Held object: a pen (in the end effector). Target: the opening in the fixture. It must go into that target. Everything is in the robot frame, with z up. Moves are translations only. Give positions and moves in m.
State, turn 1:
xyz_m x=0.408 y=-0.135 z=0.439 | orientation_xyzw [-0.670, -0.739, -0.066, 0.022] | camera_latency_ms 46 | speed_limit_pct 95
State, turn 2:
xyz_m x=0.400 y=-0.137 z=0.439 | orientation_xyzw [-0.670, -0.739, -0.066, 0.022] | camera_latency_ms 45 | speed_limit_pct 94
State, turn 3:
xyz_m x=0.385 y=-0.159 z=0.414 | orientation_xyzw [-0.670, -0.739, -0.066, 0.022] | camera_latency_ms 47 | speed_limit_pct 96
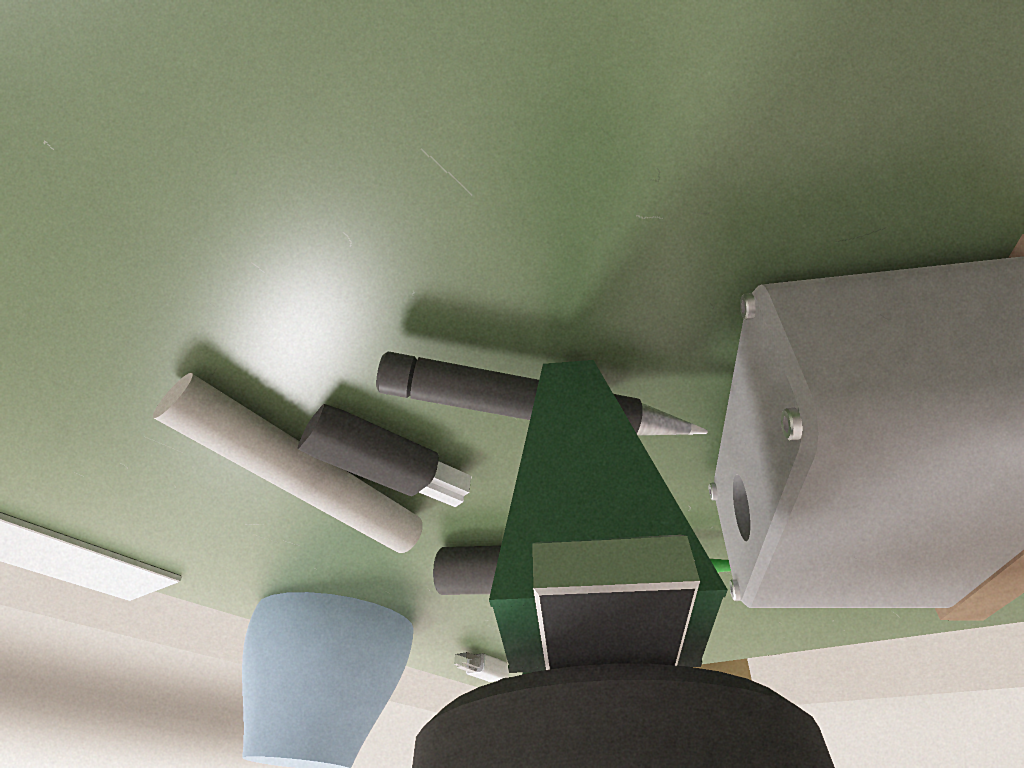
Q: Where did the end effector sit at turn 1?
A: x=0.408 y=-0.135 z=0.439
